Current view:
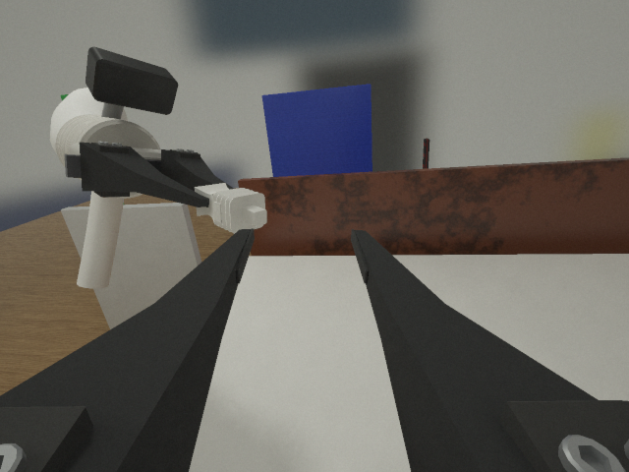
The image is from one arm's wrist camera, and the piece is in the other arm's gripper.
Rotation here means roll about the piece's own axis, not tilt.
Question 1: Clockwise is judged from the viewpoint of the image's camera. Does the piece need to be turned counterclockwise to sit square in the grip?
no
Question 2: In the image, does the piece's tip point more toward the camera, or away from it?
toward
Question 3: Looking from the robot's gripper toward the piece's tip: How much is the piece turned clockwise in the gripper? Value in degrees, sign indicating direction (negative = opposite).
8
